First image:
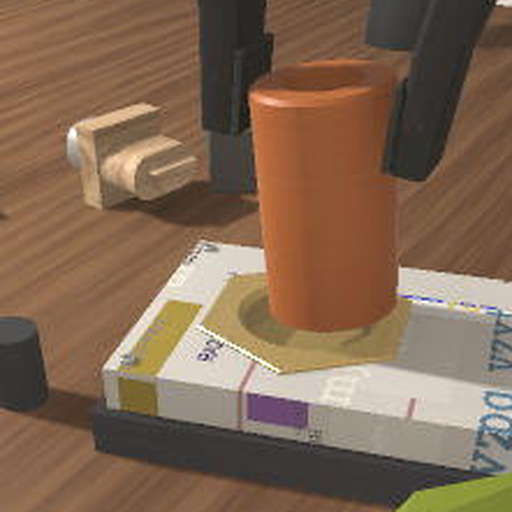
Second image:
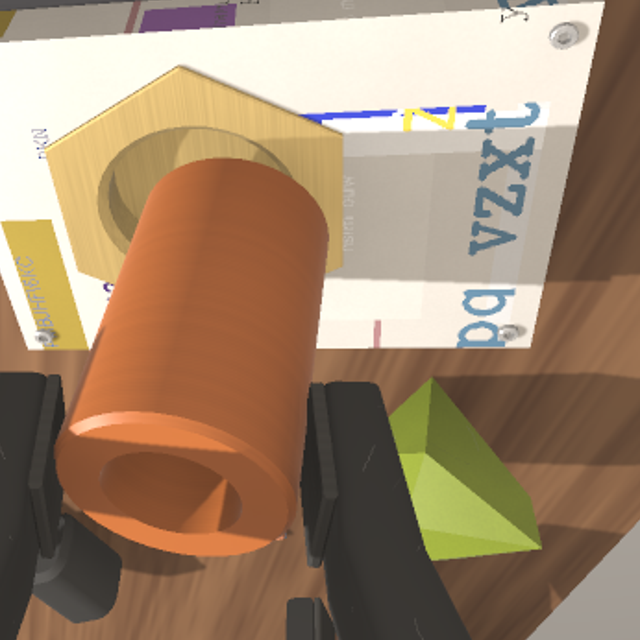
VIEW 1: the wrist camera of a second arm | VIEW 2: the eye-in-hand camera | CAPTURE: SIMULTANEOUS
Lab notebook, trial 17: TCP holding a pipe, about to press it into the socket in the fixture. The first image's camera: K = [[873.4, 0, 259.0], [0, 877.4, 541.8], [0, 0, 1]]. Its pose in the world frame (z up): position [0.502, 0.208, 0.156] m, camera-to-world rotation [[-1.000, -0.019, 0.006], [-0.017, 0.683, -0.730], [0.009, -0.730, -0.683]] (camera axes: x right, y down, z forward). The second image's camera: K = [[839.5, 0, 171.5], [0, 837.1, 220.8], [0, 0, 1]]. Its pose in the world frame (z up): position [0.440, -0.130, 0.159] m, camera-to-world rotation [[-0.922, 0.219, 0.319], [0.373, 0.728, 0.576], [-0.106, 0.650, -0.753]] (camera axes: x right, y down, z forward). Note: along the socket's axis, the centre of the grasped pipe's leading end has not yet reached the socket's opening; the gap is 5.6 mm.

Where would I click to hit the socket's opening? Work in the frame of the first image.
(308,312)
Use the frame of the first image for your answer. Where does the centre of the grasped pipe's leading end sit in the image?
(333,300)
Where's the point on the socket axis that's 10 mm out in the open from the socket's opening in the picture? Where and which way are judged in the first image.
(309,281)
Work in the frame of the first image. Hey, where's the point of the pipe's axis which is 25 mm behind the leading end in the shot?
(329,215)
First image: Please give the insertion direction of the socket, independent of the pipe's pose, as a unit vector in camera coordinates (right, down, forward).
[-0.01, 0.73, 0.68]
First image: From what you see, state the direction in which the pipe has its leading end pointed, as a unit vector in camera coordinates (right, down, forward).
[0.10, 0.74, 0.66]
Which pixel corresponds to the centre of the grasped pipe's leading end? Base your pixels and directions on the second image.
(234,232)
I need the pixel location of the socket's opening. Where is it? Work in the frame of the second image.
(198,211)
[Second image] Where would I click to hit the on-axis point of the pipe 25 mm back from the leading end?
(211,325)
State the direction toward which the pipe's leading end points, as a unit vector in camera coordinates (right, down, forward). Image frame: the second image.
[0.22, -0.65, 0.73]
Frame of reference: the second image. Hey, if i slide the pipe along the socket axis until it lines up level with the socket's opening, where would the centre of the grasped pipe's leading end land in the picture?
(235,214)
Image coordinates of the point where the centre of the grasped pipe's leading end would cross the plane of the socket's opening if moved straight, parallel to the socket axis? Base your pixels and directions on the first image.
(331,318)
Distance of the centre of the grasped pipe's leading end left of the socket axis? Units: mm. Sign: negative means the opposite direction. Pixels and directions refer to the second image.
-8
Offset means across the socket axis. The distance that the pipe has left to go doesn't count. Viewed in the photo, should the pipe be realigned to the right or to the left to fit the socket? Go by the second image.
Left
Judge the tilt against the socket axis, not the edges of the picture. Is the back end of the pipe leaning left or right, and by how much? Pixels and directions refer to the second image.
Left, 6°
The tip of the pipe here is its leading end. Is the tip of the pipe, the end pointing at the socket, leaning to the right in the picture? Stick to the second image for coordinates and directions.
Yes
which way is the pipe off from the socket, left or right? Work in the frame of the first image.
right
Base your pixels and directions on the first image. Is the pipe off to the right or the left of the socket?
It's off to the right.
